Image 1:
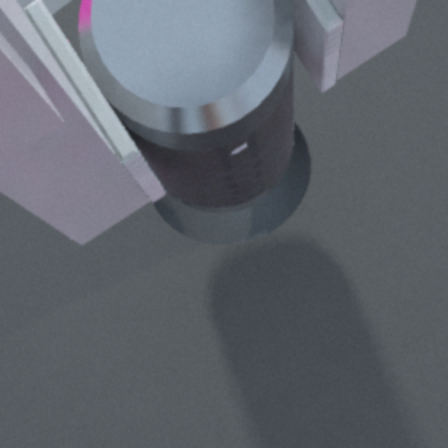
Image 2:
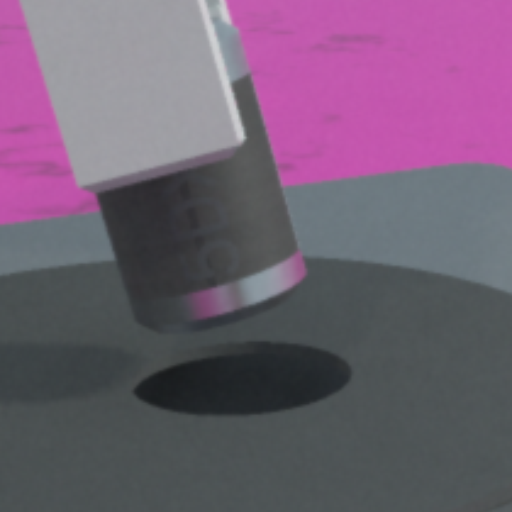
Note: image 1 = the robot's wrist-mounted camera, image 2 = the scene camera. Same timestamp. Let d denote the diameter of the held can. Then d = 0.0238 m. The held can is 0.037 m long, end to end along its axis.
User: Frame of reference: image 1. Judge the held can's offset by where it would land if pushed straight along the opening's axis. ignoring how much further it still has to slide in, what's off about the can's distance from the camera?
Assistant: it's too close
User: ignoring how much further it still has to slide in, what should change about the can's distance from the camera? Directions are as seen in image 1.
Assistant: make it farther
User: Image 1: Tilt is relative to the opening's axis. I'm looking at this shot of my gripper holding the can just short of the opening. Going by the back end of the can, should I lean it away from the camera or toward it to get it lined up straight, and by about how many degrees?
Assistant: Away from the camera, 13°
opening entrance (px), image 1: (228, 167)
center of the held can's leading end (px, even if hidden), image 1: (221, 144)
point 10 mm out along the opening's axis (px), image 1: (218, 134)
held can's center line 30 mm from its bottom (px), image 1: (192, 48)
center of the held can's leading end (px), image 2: (224, 308)
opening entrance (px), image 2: (241, 377)
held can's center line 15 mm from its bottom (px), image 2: (193, 201)
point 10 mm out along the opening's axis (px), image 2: (236, 306)
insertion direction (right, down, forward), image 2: [0.03, 0.92, 0.38]
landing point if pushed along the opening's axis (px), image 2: (229, 376)
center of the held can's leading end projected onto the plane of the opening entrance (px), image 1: (230, 176)
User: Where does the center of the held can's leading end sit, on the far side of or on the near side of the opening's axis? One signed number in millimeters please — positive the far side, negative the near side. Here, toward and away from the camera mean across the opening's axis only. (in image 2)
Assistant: +0.6
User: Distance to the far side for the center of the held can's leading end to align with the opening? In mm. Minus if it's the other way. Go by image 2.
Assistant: -0.6
